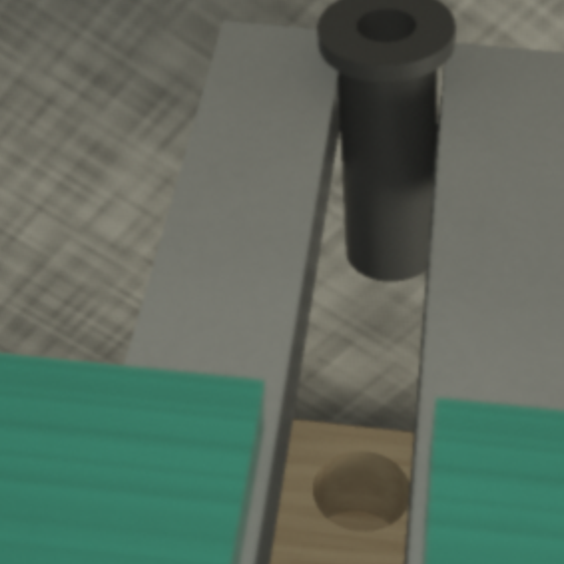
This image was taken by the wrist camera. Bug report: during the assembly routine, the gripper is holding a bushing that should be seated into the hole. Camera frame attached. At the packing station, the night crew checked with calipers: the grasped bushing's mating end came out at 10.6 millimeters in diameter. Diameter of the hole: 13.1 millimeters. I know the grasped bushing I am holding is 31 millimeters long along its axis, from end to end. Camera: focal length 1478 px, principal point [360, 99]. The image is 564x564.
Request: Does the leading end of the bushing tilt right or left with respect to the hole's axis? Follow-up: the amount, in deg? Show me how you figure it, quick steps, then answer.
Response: Leading end at [391, 249]
30 mm back along its center line: [386, 35]
If it were straight, that would be at [411, 37]
The difference has a component of 25.4 px left
At about 9.72 px/mm, that's 25.4 / 9.72 = 2.6 mm
Its back end leans asin(2.6 / 30) = 5° that way, so its leading end points right
Answer: right, 5 degrees
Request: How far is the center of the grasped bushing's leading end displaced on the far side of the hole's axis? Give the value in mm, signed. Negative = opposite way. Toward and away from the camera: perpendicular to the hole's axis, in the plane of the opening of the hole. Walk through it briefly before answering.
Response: Leading end at [391, 249], hole at [361, 490]
Gap along the axis ≈ 43.5 mm
Pushed straight in, it lands at [368, 487]
Its miss has a component of 3.2 px away from the camera
Scale that way ≈ 6.15 px/mm
Offset = 3.2 / 6.15 = 0.5 mm
Answer: 0.5
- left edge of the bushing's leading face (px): [345, 248]
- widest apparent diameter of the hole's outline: 98 px
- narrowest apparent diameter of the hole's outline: 80 px
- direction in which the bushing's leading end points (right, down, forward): [0.03, 0.80, 0.60]
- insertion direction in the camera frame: [-0.06, 0.79, 0.61]
